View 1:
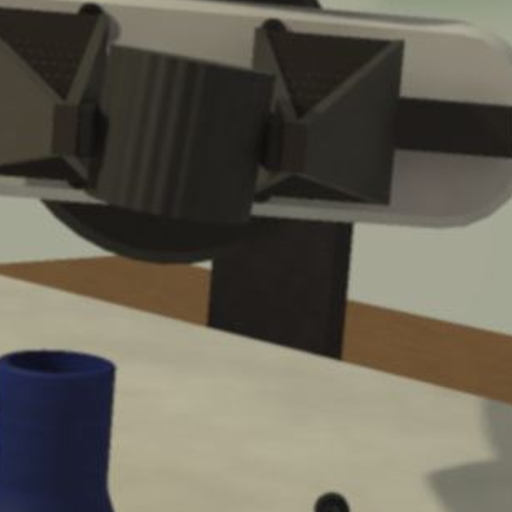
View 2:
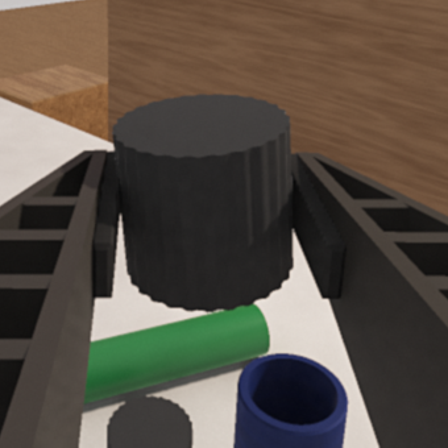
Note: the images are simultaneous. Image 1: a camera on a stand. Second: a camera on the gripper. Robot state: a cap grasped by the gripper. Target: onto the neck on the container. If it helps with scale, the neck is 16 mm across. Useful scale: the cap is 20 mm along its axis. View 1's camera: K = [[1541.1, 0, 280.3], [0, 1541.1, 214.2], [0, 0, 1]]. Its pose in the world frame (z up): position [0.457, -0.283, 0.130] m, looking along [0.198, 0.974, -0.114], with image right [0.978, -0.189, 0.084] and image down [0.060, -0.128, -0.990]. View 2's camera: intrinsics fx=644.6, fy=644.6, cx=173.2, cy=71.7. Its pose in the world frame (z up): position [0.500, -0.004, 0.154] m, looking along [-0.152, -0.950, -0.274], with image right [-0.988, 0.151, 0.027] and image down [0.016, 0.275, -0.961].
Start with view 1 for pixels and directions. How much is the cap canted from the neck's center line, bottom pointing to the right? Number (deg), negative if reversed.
-6
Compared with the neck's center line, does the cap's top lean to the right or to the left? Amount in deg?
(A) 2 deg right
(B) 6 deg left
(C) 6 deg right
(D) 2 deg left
C
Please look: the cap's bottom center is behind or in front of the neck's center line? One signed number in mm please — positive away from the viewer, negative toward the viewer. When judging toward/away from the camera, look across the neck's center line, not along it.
0.6
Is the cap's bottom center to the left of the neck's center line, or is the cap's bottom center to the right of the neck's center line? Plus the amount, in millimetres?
13.2 mm right
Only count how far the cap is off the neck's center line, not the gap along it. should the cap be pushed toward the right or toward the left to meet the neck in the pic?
toward the left
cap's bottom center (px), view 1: [167, 206]
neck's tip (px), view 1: [56, 362]
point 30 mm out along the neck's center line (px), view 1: [71, 139]
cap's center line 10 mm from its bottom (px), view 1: [180, 132]
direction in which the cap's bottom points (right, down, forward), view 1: [-0.18, 0.98, 0.11]
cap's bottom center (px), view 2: [209, 259]
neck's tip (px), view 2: [292, 389]
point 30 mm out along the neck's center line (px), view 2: [309, 204]
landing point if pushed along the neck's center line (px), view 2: [203, 394]
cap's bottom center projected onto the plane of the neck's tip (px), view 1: [154, 367]
